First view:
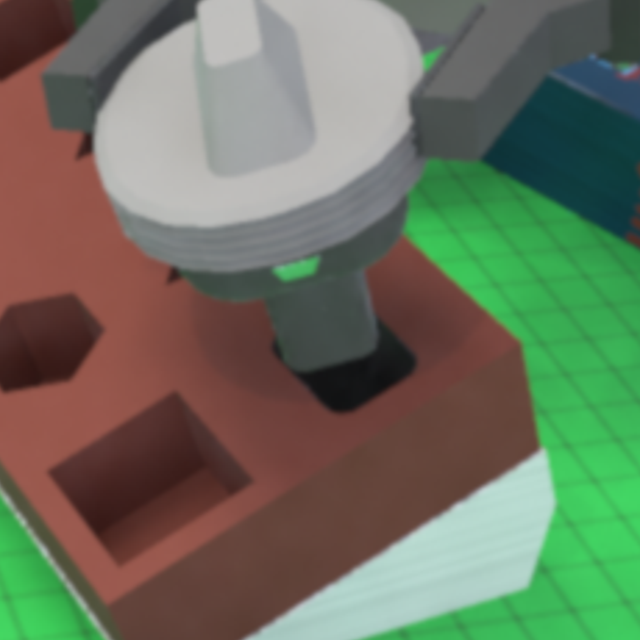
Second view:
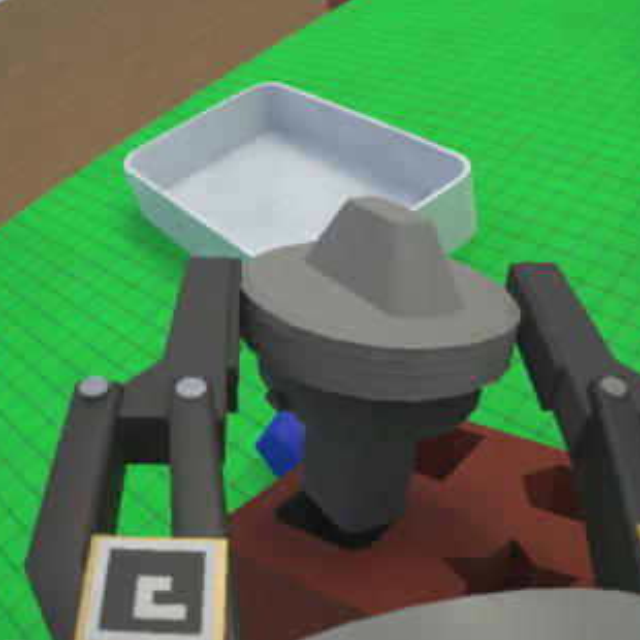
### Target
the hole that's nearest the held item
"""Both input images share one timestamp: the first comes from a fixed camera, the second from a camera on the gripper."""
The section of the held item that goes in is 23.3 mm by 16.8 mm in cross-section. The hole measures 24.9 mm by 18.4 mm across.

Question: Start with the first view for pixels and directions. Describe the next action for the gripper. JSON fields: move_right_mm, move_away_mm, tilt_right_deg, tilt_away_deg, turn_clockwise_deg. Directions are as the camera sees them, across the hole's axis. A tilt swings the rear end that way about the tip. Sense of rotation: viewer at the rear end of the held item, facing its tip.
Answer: {"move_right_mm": 1.2, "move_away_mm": -3.3, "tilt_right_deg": 2, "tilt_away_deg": -3, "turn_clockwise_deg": -25}
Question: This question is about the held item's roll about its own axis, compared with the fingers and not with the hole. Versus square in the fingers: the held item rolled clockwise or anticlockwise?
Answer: anticlockwise
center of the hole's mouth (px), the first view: (343, 353)
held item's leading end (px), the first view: (326, 321)
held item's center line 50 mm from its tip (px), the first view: (257, 110)
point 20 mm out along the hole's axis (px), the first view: (322, 279)
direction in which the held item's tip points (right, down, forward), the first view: [0.34, 0.62, 0.71]
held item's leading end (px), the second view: (349, 499)
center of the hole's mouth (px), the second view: (335, 515)
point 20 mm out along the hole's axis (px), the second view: (340, 441)
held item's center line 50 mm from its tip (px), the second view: (378, 294)
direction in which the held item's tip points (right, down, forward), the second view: [-0.06, 0.92, 0.38]
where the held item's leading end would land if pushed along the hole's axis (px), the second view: (348, 520)
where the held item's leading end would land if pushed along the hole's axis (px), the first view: (333, 342)
